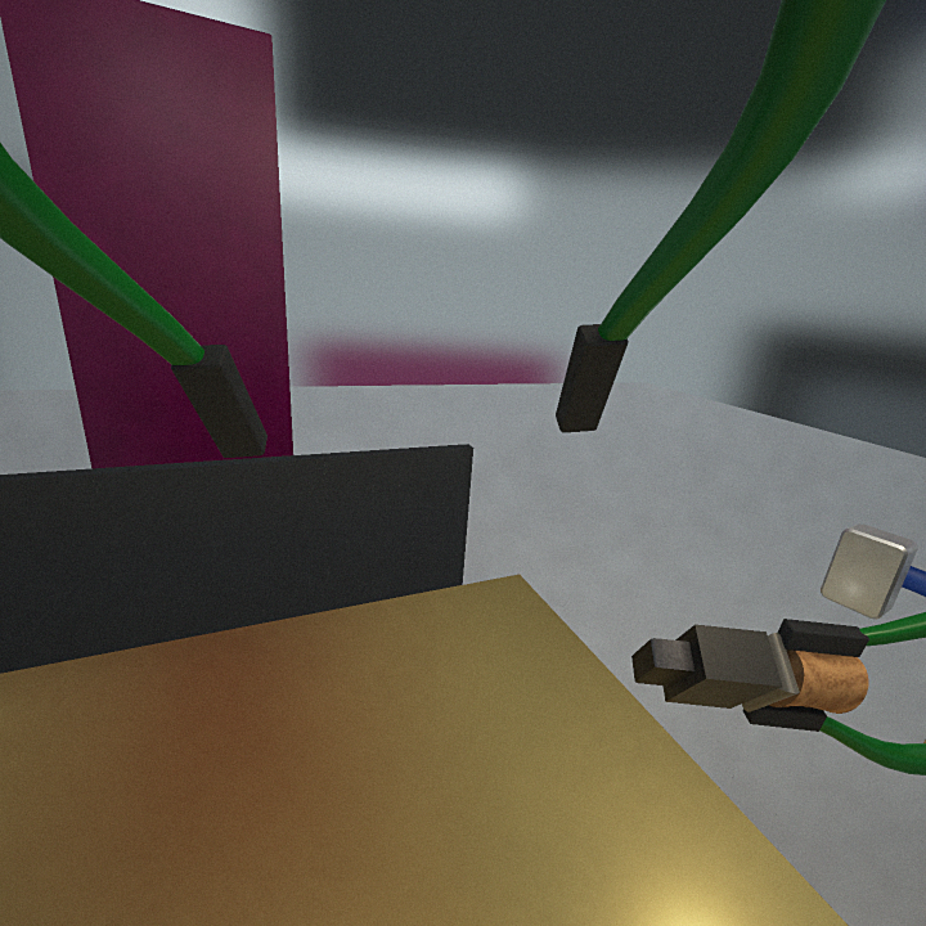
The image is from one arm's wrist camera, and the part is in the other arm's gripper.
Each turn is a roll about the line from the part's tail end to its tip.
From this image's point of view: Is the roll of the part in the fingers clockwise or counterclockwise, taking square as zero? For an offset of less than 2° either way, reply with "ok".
clockwise
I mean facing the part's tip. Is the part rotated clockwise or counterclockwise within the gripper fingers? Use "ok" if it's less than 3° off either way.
clockwise
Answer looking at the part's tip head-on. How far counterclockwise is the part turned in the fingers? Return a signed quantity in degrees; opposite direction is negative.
-29
